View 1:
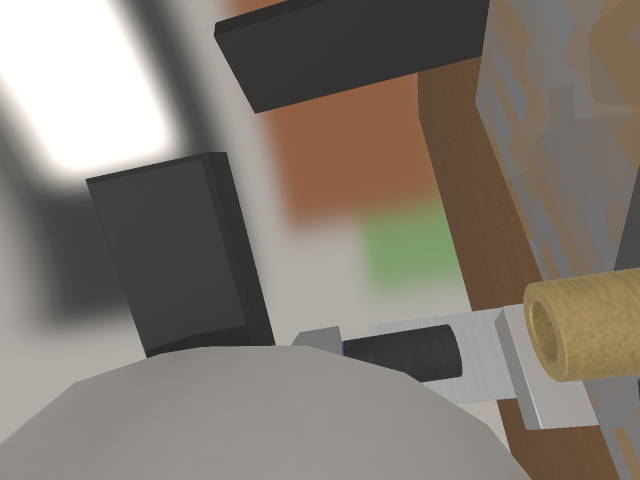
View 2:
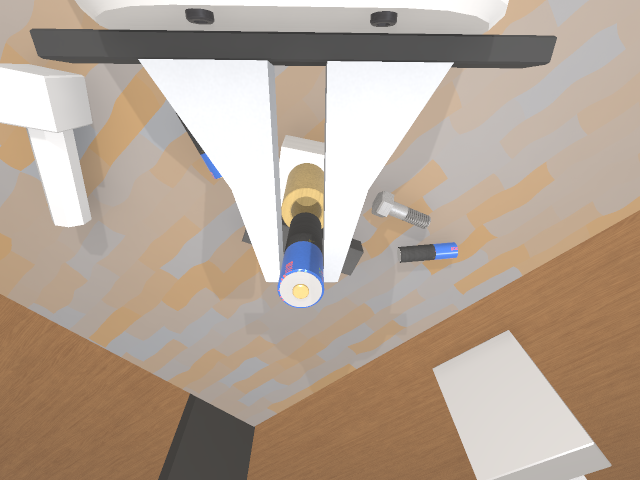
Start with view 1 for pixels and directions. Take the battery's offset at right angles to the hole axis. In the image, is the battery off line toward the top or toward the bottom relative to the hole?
Toward the bottom
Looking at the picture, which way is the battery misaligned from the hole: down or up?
Down
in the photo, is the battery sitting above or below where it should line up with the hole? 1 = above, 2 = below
2
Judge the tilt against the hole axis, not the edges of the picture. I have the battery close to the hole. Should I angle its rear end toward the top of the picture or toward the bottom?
Top
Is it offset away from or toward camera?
Toward
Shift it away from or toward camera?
Away
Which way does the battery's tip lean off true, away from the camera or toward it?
Away
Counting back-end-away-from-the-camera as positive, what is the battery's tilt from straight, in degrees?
-5 degrees
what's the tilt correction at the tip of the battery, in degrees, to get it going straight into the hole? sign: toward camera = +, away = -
+5°
